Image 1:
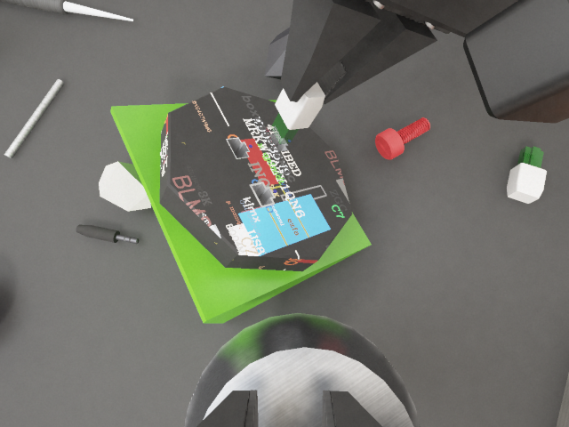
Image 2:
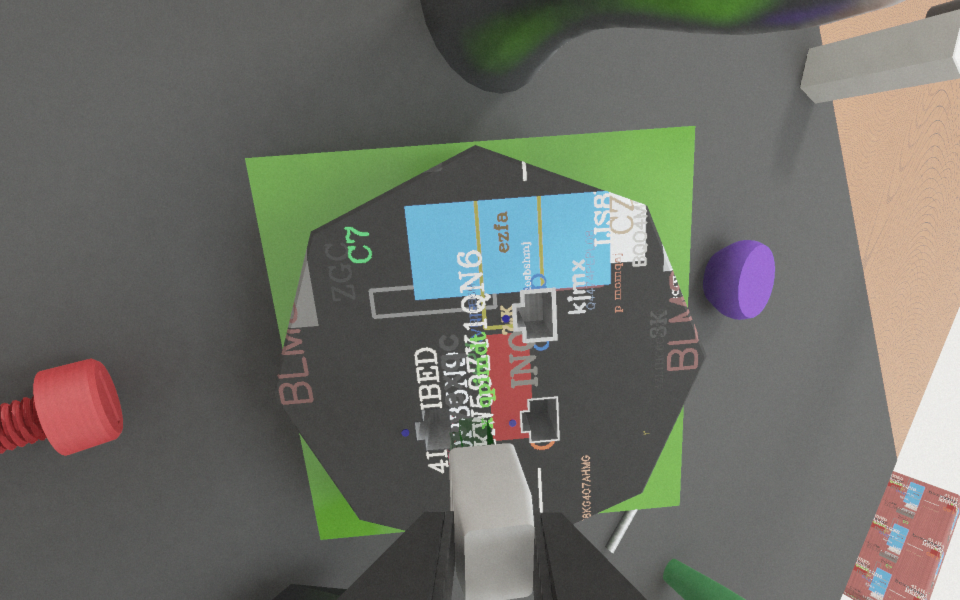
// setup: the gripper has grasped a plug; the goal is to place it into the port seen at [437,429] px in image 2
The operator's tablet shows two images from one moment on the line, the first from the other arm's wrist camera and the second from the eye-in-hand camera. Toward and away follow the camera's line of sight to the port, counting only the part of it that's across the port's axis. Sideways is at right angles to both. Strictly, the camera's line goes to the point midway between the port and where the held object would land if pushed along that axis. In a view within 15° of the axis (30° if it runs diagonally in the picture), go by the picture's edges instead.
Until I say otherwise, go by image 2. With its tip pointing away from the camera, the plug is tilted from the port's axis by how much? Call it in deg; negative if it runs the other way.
-1
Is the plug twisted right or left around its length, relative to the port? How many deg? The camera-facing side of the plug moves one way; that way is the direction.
Right, 4°
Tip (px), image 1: (280, 135)
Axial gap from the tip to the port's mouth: 14 mm
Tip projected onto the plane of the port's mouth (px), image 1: (269, 150)
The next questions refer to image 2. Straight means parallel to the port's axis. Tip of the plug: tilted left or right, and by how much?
Left by 6°
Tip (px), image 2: (473, 439)
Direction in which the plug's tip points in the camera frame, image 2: [-0.15, -0.26, 0.95]
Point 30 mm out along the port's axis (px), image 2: (427, 507)
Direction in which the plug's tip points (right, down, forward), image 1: [-0.39, 0.47, 0.79]
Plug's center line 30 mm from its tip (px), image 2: (493, 537)
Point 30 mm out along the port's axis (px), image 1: (305, 107)
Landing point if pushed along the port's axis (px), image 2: (472, 411)
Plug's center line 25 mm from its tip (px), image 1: (299, 102)
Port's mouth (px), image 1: (278, 142)
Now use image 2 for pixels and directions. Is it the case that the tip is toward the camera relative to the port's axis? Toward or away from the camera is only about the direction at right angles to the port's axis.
Yes
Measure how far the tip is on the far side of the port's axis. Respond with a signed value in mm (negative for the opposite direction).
-6
